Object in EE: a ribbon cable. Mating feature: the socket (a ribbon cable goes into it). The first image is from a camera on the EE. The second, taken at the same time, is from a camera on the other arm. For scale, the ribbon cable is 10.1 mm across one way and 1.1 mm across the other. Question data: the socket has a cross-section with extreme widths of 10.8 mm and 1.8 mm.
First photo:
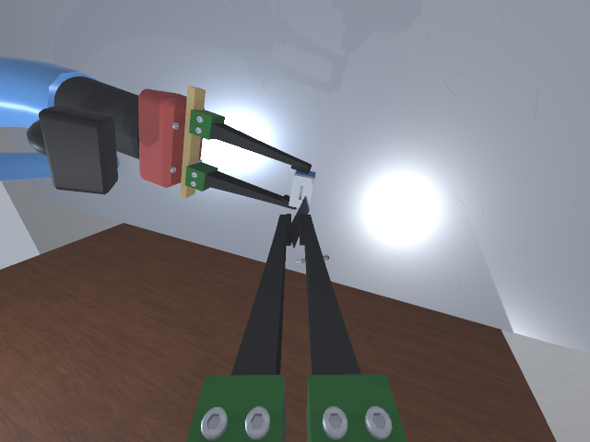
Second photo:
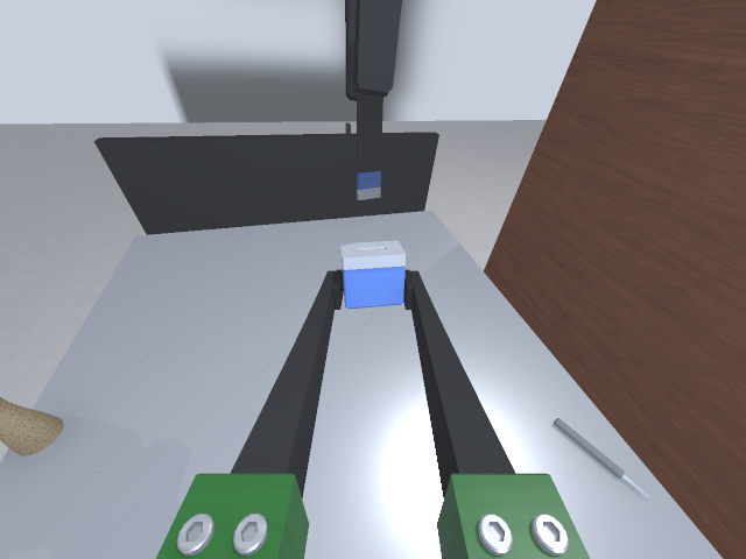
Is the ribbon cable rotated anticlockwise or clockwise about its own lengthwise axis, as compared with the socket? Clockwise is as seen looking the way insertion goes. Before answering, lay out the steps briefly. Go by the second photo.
Across its tip, its midline runs from (357, 200) to (379, 196)
Matched to the socket, that would run from (356, 198) to (381, 198)
So it's rolled about 24° anticlockwise
Final answer: Anticlockwise

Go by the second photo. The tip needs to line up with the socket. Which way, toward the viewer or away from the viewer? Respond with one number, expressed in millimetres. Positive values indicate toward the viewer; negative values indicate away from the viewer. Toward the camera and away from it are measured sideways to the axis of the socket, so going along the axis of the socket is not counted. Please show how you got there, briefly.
The second photo: tip at (368, 198), socket at (372, 248)
The first photo: tip at (307, 202), socket at (301, 192)
Let g be the gap along the axis, d the offset away from the second photo's camera, and s the offset to the right in the second photo
s ≈ -1.0 mm
In the second photo it looks 19.6 mm out along the axis: 0.93 g + 0.36 d = 19.6
In the first photo it looks 6.0 mm across the axis (right is positive): 1.0 d = 6.0
Solving: g = 18.8 mm, d = 6.0 mm
Final answer: 6.0

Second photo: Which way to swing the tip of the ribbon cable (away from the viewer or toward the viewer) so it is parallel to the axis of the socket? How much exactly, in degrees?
4 degrees toward

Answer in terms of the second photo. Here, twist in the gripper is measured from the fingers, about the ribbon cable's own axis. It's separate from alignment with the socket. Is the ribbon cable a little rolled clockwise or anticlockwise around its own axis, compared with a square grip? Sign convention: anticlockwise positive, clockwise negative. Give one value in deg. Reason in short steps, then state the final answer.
Across its tip, its midline runs from (357, 200) to (379, 196)
Square in the fingers, that would run from (356, 199) to (381, 197)
So it's rolled about 15° anticlockwise
Final answer: 15

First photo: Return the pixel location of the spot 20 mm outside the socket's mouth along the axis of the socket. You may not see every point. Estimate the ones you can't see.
(298, 202)

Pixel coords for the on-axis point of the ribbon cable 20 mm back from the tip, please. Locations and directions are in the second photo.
(369, 142)

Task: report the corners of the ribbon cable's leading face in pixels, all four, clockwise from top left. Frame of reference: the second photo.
(357, 199), (378, 196), (380, 197), (358, 200)

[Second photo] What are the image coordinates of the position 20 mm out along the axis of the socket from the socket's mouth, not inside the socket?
(371, 198)

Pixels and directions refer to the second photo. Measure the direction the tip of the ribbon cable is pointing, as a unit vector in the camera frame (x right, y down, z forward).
[-0.02, 0.85, 0.52]

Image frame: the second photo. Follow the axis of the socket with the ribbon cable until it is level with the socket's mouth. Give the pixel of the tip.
(369, 243)

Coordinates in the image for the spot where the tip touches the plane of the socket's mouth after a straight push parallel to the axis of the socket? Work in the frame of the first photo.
(309, 194)
